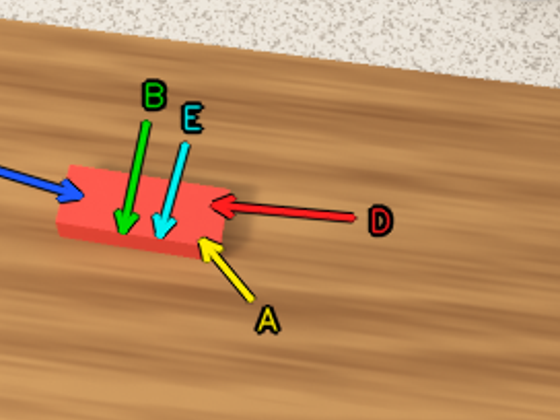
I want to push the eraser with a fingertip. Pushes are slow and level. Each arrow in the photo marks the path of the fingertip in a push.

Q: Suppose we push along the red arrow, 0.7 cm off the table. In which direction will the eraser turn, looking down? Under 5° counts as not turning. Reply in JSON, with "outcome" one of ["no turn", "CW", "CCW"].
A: {"outcome": "no turn"}
